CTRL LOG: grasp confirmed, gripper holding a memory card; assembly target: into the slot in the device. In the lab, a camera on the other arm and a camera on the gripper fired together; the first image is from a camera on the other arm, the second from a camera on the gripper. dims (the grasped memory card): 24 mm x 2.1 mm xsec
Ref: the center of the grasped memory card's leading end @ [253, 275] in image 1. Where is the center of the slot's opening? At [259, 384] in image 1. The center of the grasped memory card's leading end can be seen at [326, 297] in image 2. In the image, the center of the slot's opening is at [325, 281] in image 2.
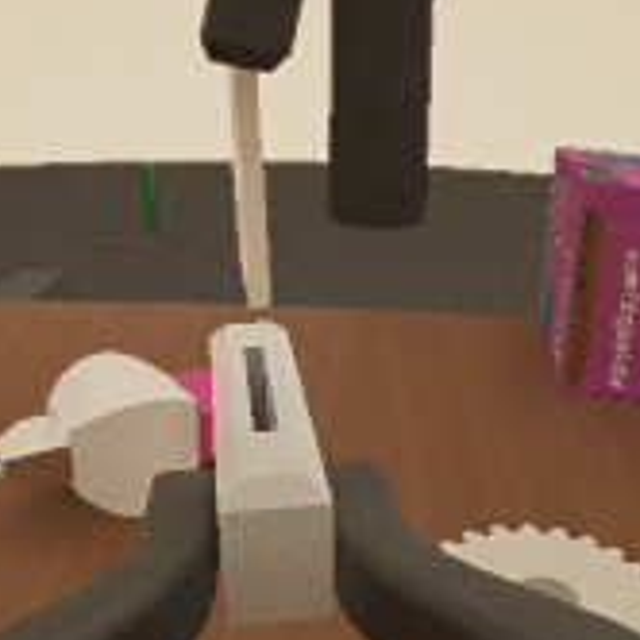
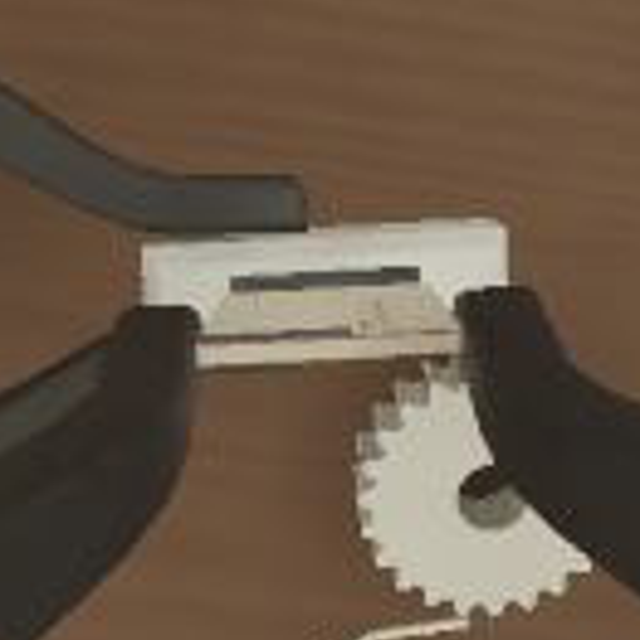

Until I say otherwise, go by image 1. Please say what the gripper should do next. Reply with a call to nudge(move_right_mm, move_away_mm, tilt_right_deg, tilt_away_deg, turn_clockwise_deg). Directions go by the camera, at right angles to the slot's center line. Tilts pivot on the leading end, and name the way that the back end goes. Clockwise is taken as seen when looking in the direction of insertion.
nudge(0.0, 0.0, 0, 0, 0)

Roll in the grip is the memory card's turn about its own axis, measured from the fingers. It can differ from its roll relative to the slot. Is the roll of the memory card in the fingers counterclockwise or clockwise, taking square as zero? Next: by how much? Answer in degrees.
0.0°
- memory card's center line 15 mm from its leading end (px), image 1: [245, 141]
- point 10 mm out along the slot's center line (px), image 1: [254, 303]
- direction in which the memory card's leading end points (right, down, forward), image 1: [0.05, 0.88, 0.47]
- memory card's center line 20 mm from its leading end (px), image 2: [328, 326]
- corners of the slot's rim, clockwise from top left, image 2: [229, 276], [420, 265], [421, 286], [230, 296]
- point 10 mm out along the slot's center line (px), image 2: [326, 292]
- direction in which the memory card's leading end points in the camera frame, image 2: [-0.02, -0.12, 0.99]
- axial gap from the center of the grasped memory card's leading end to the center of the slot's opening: 13.4 mm
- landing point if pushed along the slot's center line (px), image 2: [325, 281]
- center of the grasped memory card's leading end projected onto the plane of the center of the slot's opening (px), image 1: [259, 384]
